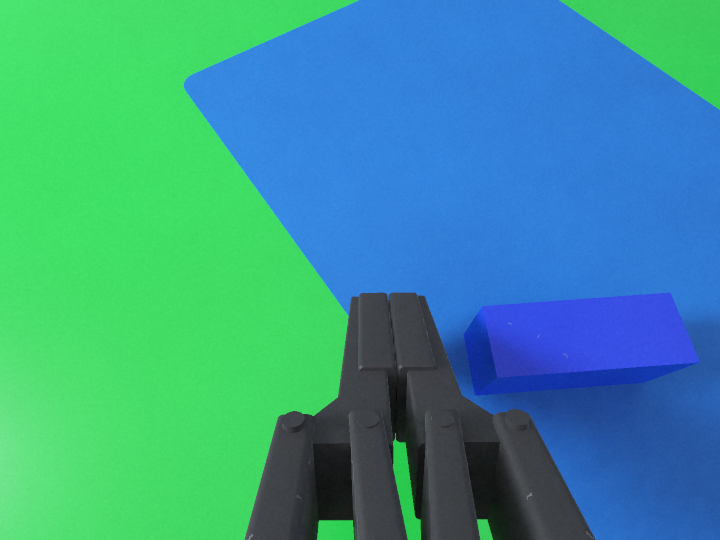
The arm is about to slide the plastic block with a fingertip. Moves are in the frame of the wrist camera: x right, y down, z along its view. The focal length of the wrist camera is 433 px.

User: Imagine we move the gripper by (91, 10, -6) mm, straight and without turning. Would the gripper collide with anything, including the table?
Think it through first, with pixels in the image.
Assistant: Path of the gripper's tip: (387, 325) to (668, 359)
Height above the table: 20 mm to 20 mm
After 19 mm, a finger hits the plastic block at (483, 306).
Answer: Yes.
